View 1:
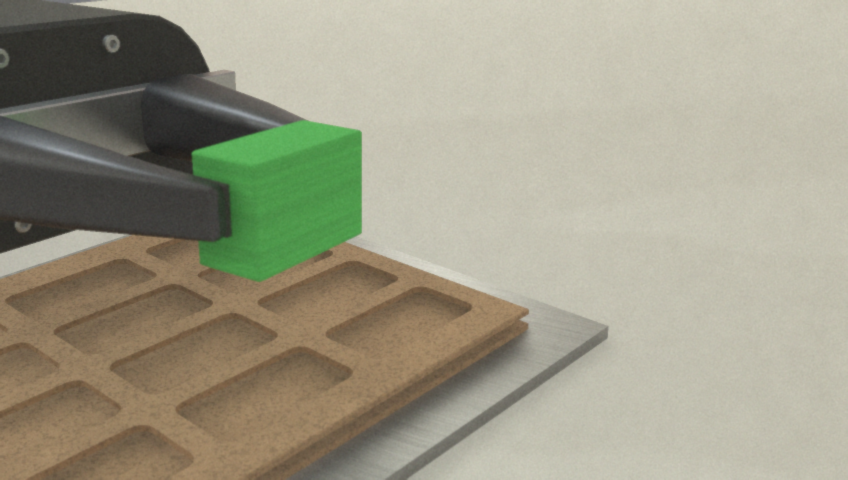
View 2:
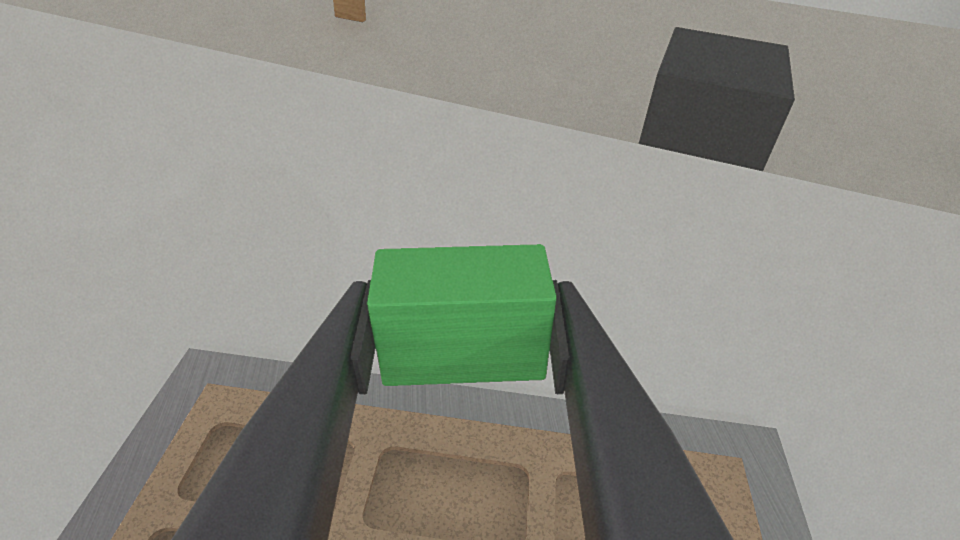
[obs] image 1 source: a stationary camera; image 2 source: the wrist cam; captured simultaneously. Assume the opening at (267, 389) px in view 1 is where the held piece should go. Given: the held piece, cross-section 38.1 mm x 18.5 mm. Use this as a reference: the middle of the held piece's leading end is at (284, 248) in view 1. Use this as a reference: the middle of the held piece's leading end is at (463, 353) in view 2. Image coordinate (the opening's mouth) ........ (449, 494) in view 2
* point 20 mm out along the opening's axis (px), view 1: (260, 322)
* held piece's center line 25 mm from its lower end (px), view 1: (281, 145)
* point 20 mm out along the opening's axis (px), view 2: (450, 456)
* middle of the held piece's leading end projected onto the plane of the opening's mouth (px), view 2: (458, 452)
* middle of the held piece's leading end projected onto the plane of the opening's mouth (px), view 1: (298, 408)
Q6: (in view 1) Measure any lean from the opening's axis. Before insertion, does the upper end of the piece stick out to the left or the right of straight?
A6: right
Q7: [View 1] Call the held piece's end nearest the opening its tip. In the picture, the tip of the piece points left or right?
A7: left
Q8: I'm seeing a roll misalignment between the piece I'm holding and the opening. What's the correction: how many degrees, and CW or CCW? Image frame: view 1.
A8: 10° CW
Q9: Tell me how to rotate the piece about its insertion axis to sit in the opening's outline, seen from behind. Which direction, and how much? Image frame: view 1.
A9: Clockwise, 10 degrees
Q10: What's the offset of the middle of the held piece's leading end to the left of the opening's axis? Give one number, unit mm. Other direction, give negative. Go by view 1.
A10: -7
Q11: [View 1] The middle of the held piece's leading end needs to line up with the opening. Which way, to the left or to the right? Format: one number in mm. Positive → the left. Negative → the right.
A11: 7
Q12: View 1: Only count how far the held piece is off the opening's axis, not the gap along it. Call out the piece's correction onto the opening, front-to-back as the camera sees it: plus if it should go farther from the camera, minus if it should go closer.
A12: +11 mm
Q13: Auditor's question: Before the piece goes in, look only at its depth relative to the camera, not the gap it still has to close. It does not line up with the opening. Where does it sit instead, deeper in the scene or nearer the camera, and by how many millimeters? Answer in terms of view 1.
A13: Nearer the camera, 11 mm
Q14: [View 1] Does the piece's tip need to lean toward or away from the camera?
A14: It needs to lean away from the camera.
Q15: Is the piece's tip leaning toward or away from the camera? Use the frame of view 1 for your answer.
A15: It's leaning toward the camera.
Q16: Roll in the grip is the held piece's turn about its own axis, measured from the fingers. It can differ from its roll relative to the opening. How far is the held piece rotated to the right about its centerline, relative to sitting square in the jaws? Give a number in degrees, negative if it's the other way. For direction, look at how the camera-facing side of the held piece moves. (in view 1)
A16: 3
